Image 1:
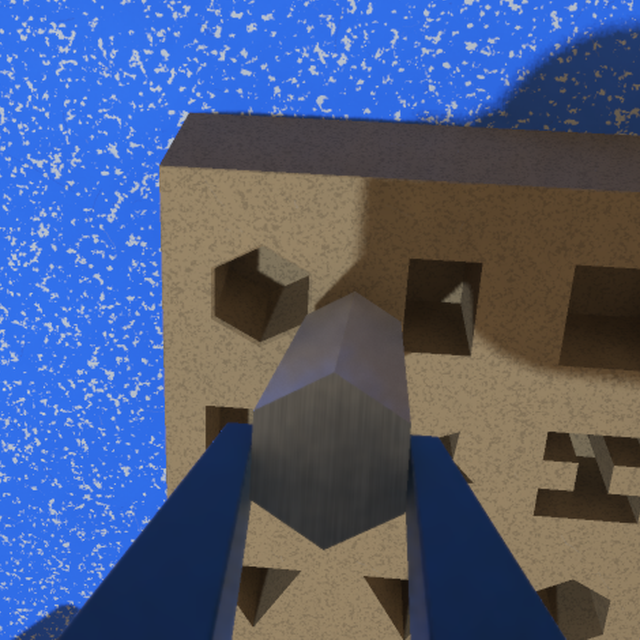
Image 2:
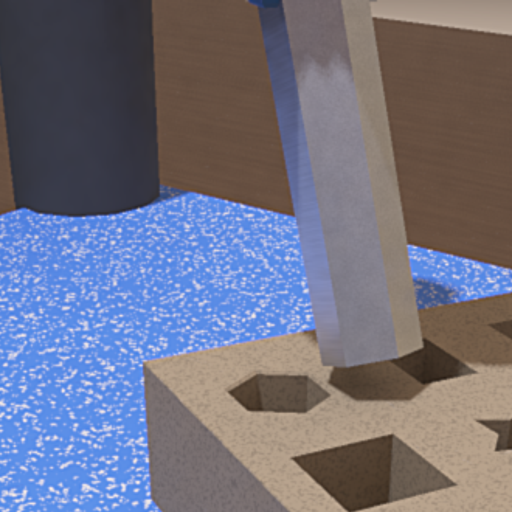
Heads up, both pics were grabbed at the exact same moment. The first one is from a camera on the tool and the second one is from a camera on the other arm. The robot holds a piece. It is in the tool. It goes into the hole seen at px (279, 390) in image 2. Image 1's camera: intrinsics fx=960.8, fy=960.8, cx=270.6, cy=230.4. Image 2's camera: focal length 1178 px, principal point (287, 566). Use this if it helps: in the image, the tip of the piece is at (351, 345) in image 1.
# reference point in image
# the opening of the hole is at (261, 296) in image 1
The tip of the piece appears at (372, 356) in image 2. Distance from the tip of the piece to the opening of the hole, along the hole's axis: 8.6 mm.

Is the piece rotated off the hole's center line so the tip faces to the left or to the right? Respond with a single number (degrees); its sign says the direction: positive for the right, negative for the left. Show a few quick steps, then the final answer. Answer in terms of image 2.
Tip at (372, 356)
50 mm back along its center line: (340, 168)
If it were straight, that would be at (382, 171)
The difference has a component of 40.3 px to the left
At about 3.88 px/mm, that's 40.3 / 3.88 = 10.4 mm
Its rear end leans asin(10.4 / 50) = 12° that way, so its tip points to the right
=> 12
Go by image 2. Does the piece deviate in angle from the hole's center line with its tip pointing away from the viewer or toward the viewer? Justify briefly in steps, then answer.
If it were straight, the piece would be seen about 67° from end-on
It's seen about 83° from end-on
Its rear end leans 83 - 67 = 16° away from the viewer, so its tip points toward the viewer
=> toward
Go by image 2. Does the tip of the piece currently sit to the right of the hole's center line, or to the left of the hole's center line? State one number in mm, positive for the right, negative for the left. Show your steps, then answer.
Tip at (372, 356), hole at (279, 390)
Gap along the axis ≈ 8.6 mm
Pushed straight in, it lands at (370, 385)
Its miss has a component of 91.2 px to the right
Scale that way ≈ 3.6 px/mm
Offset = 91.2 / 3.6 = 25.3 mm
=> 25.3
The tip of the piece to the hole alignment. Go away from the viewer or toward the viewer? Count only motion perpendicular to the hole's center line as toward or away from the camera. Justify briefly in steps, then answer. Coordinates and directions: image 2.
Image 2: tip at (372, 356), hole at (279, 390)
Image 1: tip at (351, 345), hole at (261, 296)
Let g be the gap along the axis, d the offset away from image 2's camera, and s the offset to the right in image 2
s ≈ 25.3 mm
In image 2 it looks 9.6 mm out along the axis: 0.91 g + 0.42 d - 0.02 s = 9.6
In image 1 it looks 7.4 mm out along the axis: 0.48 g - 0.83 d + 0.3 s = 7.4
Solving: g = 8.7 mm, d = 5.3 mm
=> toward
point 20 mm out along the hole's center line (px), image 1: (253, 334)
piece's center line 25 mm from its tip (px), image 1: (348, 364)
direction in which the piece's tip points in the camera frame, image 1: [0.12, -0.06, 0.99]
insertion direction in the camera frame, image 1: [0.09, -0.40, 0.91]
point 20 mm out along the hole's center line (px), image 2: (279, 322)
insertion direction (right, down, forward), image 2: [-0.01, 0.83, 0.55]
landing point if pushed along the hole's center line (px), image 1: (352, 328)
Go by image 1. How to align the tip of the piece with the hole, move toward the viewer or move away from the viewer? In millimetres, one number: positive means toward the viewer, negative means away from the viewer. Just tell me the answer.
6.4
